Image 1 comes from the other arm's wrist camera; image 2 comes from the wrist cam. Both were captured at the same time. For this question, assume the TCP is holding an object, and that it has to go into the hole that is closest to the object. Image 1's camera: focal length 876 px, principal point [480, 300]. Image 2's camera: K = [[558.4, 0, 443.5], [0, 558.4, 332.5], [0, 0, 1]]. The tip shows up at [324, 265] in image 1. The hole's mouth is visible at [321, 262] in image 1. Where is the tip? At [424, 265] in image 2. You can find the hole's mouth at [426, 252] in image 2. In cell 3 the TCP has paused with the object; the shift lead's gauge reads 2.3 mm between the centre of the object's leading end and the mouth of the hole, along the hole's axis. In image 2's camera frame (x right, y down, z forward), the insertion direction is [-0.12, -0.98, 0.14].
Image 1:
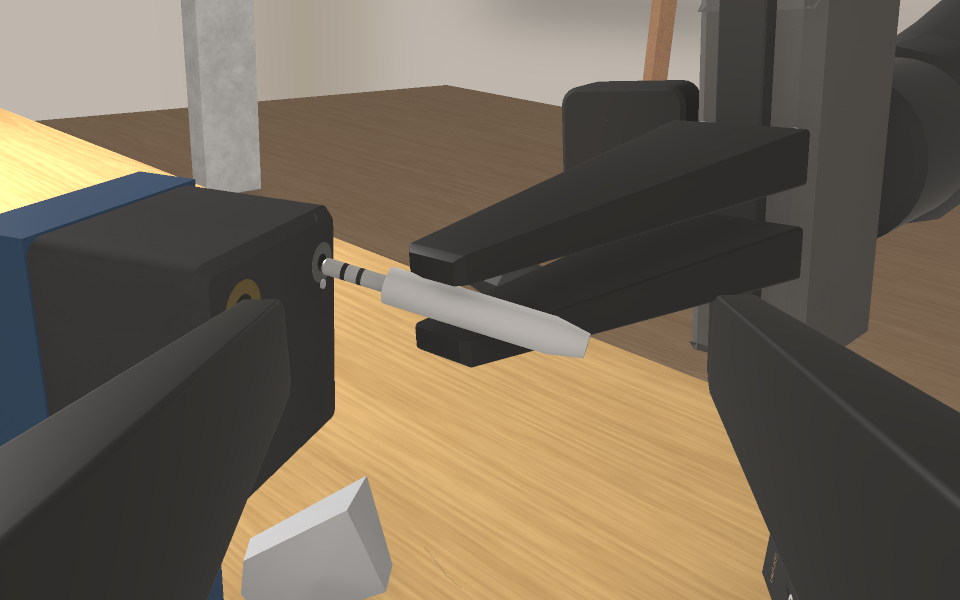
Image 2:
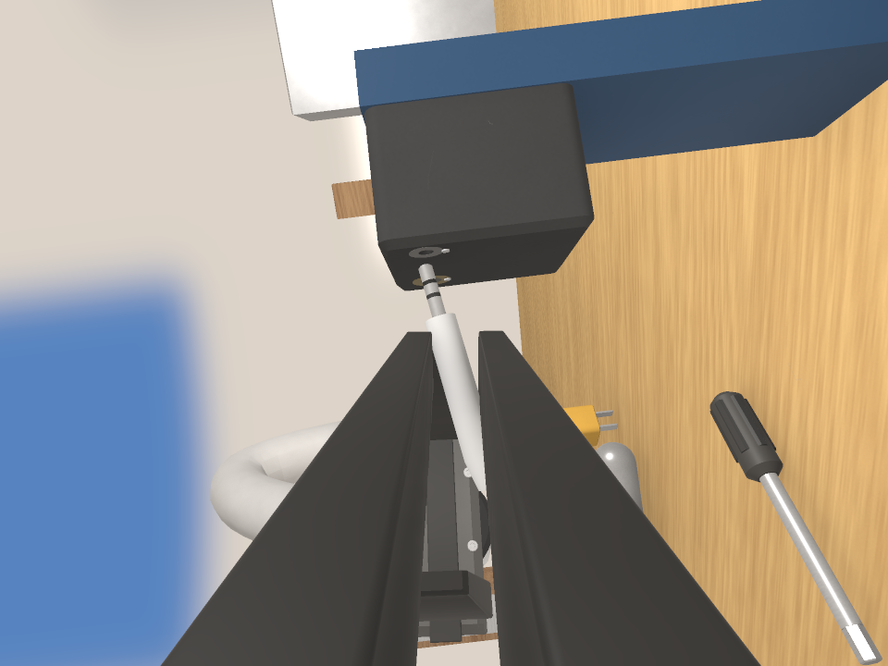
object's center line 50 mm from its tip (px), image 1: [561, 338]
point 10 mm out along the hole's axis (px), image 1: [365, 269]
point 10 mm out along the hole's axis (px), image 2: [430, 292]
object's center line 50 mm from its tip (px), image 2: [483, 465]
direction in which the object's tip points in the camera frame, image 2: [-0.27, -0.94, 0.20]
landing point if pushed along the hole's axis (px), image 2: [423, 256]
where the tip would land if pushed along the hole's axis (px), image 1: [313, 263]
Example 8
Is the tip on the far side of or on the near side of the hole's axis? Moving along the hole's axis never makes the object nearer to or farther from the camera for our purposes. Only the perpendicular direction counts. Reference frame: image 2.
far side
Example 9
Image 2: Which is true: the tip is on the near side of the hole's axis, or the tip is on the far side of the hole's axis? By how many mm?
far side, 3.5 mm
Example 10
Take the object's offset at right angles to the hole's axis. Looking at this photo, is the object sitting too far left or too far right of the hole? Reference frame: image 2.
It's sitting too far left.
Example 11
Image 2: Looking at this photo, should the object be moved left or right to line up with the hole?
It should be moved right.
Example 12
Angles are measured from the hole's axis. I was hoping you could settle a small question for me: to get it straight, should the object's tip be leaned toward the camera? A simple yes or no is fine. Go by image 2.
Yes
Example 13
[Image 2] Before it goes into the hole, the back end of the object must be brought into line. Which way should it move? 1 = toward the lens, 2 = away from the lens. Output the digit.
2
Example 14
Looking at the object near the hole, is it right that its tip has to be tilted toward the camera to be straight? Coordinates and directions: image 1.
No
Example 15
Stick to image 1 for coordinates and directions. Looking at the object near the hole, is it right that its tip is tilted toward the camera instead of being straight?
Yes
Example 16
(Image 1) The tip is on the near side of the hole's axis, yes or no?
yes
